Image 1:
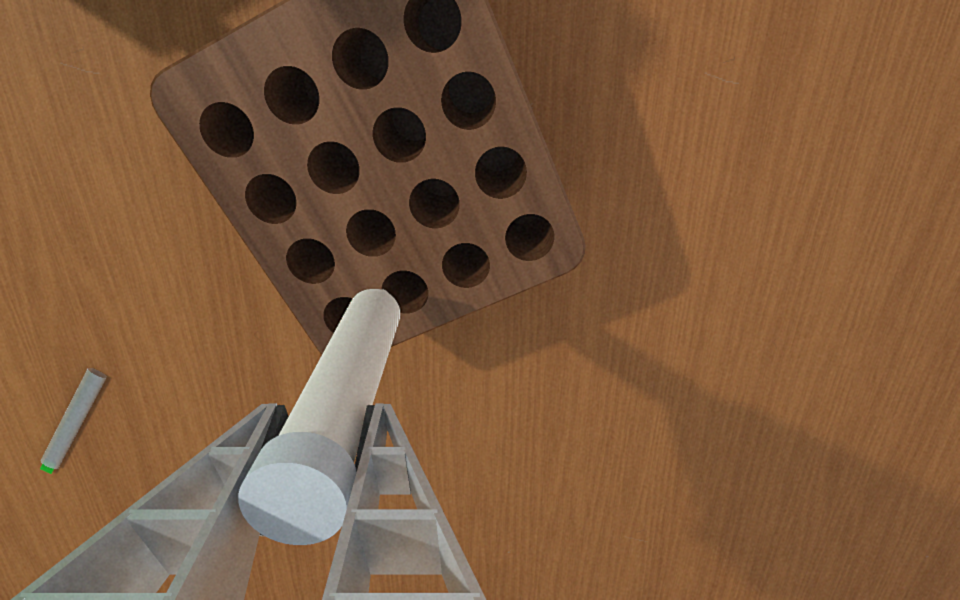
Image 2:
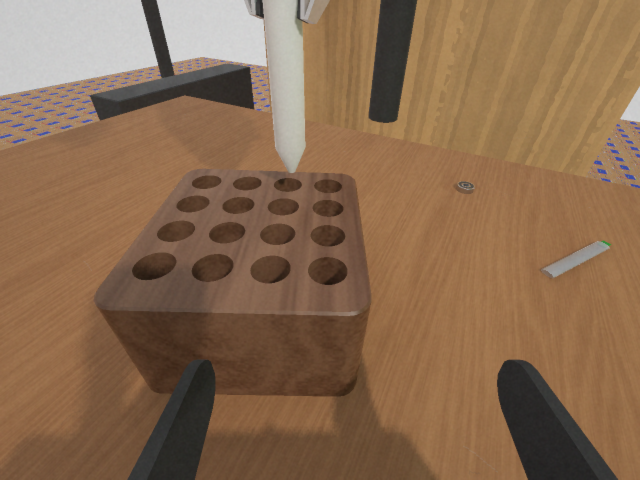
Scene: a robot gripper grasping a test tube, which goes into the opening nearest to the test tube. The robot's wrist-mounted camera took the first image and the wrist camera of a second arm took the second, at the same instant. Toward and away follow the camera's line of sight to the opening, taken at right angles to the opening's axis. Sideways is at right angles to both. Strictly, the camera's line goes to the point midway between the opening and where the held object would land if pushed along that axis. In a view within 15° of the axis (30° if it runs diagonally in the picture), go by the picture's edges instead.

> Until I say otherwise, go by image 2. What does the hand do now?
Shift the test tube 2 mm left and 6 mm farther from the camera. Then slide it straight in.
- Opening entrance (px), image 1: (404, 292)
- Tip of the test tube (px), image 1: (382, 294)
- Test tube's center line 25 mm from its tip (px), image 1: (367, 330)
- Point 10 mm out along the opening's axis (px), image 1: (400, 305)
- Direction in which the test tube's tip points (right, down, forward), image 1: [0.00, -0.41, 0.91]
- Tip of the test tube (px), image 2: (291, 171)
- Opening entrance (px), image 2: (287, 184)
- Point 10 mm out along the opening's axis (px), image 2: (287, 168)
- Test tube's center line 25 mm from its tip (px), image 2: (289, 123)
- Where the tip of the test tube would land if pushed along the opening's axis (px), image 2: (292, 190)
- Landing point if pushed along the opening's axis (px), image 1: (387, 280)
